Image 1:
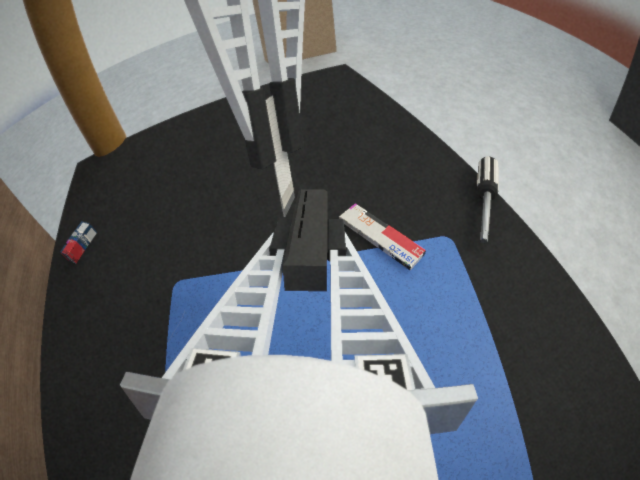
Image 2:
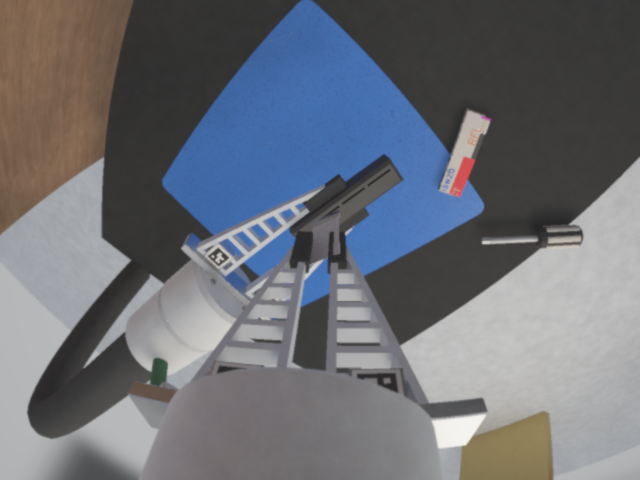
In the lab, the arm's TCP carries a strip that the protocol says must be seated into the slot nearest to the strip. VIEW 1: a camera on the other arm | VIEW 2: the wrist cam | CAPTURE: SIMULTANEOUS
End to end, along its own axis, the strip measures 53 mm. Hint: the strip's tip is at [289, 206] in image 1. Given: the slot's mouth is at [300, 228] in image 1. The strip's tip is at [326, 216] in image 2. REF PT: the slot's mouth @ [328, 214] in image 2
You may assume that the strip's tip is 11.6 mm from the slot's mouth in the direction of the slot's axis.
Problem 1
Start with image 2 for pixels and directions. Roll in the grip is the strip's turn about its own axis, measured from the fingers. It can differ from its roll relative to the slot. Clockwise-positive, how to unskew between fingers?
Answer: +27°

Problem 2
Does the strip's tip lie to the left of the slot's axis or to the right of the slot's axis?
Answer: left

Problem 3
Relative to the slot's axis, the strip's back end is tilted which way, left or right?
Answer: left

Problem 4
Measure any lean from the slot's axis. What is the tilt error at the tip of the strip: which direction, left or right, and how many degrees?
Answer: Right, 9°

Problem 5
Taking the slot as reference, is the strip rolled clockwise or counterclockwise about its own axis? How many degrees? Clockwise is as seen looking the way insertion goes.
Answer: clockwise, 10 degrees

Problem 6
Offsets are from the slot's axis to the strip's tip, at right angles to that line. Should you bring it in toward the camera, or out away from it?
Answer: Out away from it

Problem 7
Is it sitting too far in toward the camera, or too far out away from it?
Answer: Too far in toward the camera
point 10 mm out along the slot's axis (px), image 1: [299, 209]
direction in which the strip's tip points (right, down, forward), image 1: [0.11, 0.79, 0.60]
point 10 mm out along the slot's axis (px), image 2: [330, 220]
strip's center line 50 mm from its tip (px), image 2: [322, 256]
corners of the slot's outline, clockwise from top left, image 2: [316, 221], [338, 205], [339, 207], [317, 222]
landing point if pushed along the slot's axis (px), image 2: [324, 209]
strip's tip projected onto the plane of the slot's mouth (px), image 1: [290, 228]

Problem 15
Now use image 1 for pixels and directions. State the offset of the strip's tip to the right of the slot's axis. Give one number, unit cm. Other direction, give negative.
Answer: -0.5
